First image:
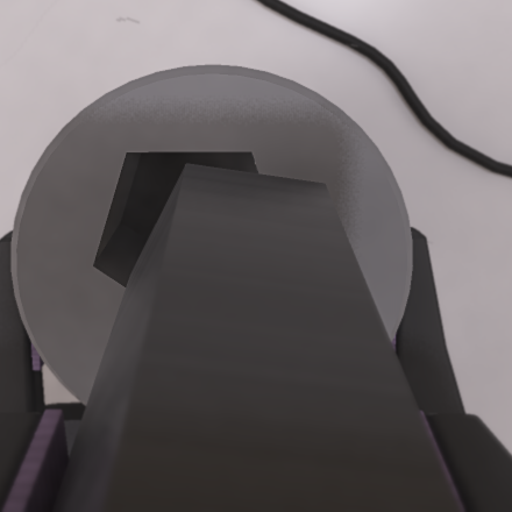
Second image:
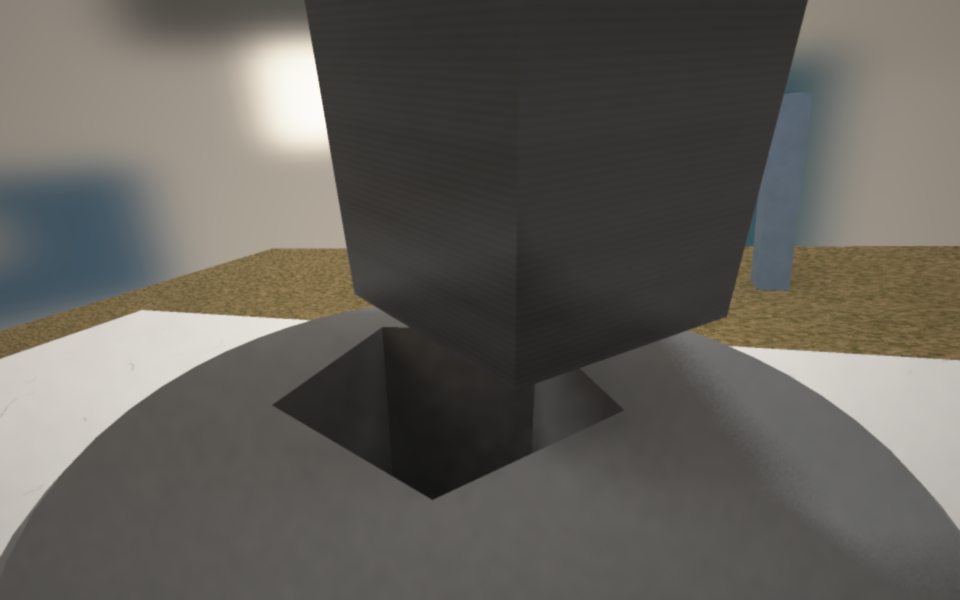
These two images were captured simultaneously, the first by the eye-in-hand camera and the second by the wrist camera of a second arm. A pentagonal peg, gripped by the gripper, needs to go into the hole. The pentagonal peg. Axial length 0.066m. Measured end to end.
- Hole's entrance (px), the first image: (190, 234)
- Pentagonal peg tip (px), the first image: (241, 258)
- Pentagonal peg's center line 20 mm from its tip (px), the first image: (242, 335)
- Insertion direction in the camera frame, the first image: [-0.02, -0.17, 0.98]
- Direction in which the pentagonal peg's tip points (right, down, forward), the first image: [0.00, -0.33, 0.94]
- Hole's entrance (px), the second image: (451, 379)
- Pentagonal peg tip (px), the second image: (533, 278)
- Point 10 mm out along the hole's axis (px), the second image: (449, 296)
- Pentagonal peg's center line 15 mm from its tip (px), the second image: (538, 127)
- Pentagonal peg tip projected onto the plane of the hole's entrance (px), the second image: (529, 381)
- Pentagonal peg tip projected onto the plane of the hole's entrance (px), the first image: (238, 235)
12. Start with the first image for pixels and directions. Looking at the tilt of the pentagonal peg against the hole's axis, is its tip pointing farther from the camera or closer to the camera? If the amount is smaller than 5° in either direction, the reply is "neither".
Closer
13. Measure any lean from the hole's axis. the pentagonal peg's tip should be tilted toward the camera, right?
no
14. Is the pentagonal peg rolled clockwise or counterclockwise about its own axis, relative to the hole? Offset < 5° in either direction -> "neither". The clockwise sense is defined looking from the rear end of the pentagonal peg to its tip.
Clockwise
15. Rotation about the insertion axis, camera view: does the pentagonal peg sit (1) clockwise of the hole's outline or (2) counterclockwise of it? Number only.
1
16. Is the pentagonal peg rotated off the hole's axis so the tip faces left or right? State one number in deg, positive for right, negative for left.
1
